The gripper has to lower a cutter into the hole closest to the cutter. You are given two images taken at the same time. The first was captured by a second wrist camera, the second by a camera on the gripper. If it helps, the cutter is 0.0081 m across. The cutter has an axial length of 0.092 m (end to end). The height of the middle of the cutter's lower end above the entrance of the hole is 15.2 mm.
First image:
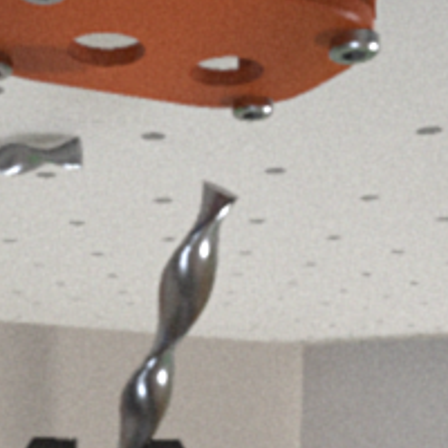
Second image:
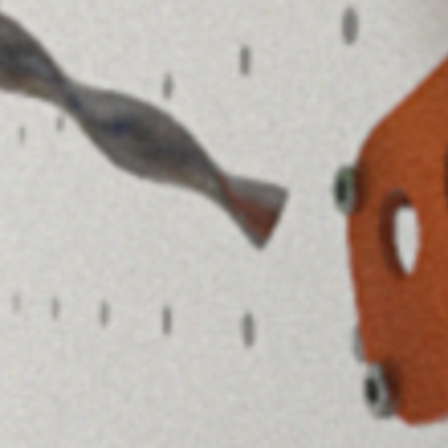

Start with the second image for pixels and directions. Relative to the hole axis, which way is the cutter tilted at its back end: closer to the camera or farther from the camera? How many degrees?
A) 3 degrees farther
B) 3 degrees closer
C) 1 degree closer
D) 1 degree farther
A
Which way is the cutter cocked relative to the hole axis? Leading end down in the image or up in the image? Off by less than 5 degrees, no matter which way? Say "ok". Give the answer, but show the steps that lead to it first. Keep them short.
Leading end at (274,220)
30 mm back along its center line: (52,85)
If it were straight, that would be at (14,223)
The difference has a component of 138.9 px up in the image
At about 9.43 px/mm, that's 138.9 / 9.43 = 14.7 mm
Its back end leans asin(14.7 / 30) = 29° that way, so its leading end points down in the image
Answer: Down
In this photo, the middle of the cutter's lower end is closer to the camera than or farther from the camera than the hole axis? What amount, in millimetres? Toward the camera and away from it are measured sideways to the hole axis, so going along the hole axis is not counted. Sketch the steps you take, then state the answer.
The second image: leading end at (274,220), hole at (397,232)
The first image: leading end at (220,189), hole at (226,72)
Let g be the gap along the axis, d the offset away from the second image's camera, and s the offset downward in the second image
s ≈ -1.6 mm
In the second image it looks 14.0 mm out along the axis: 0.9 g + 0.44 d = 14.0
In the first image it looks -0.5 mm across the axis (right is positive): 0.67 d + 0.74 s = -0.5
Solving: g = 15.1 mm, d = 1.0 mm
Answer: Farther, 1.0 mm
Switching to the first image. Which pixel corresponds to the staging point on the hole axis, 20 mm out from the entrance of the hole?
(223,221)
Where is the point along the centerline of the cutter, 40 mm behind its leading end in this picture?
(134,430)
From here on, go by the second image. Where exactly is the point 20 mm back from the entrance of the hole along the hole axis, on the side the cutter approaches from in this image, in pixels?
(238,235)
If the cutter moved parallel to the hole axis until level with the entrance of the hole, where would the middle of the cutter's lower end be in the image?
(393,218)
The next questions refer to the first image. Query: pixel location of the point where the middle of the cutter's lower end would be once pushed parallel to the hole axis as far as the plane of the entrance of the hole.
(222,77)
